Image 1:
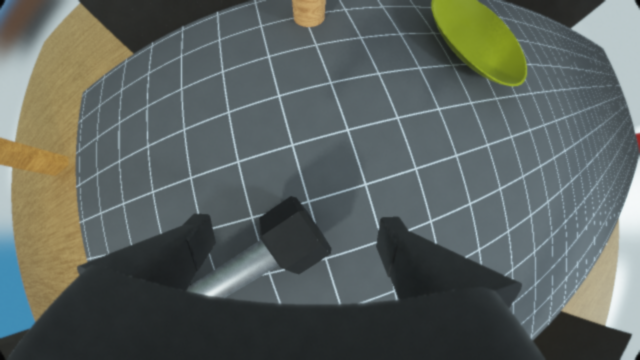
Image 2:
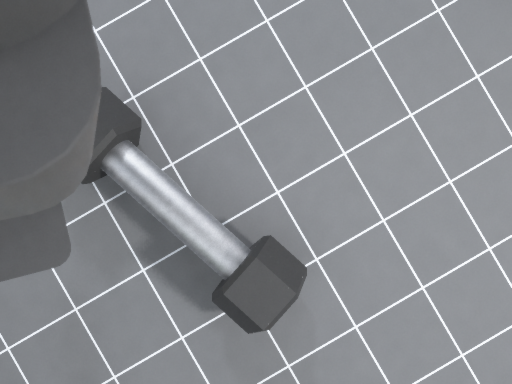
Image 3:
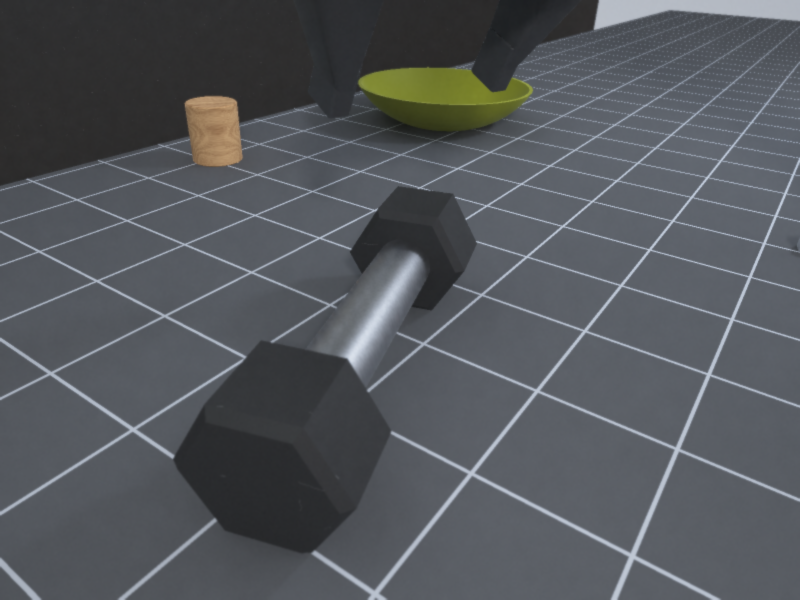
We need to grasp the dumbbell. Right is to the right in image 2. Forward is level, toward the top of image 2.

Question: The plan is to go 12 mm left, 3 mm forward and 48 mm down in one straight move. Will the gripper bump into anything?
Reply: No.
